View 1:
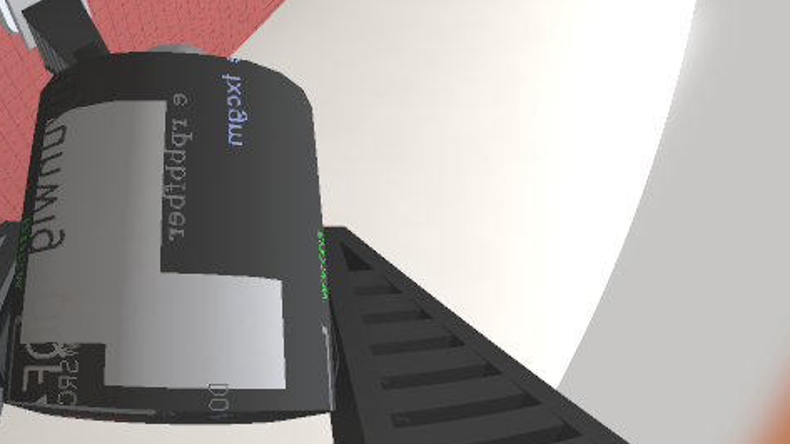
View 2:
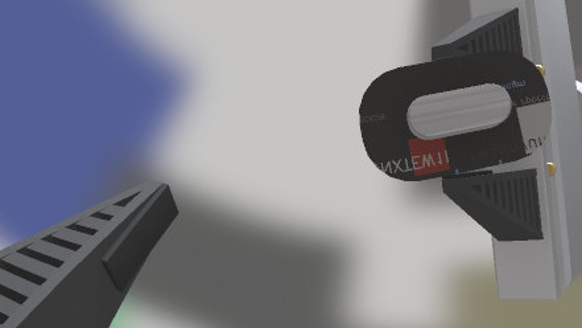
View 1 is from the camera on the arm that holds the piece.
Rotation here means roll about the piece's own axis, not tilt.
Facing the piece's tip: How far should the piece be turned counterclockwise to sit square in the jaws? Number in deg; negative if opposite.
-7

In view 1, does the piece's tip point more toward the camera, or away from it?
Away

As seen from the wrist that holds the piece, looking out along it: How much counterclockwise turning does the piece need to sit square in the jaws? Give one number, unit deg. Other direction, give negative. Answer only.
+7
